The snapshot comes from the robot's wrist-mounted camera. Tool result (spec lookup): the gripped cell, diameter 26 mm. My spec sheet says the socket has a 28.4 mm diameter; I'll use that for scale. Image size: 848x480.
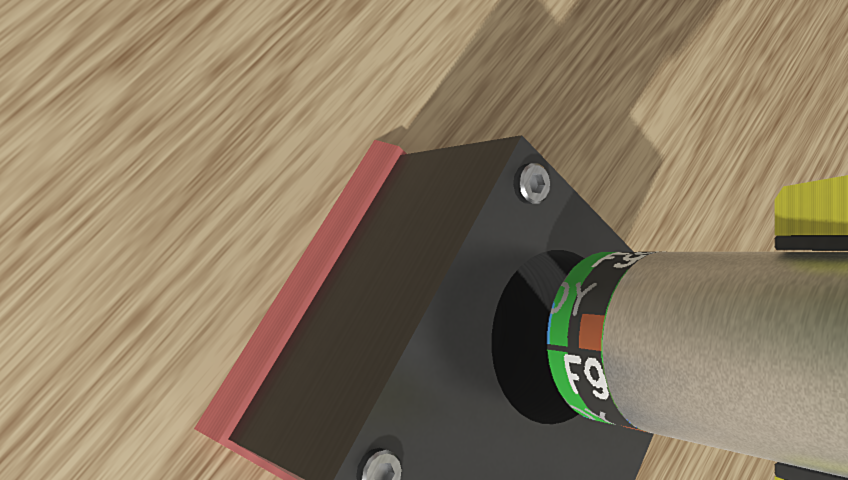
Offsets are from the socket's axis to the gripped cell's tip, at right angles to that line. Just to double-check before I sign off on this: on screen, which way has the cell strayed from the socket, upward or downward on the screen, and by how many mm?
Upward, 1 mm

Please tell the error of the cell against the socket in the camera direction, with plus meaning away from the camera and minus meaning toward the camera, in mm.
+1 mm

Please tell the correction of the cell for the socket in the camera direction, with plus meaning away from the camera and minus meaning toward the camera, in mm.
-1 mm

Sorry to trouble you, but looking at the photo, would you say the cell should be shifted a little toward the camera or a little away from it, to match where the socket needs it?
toward
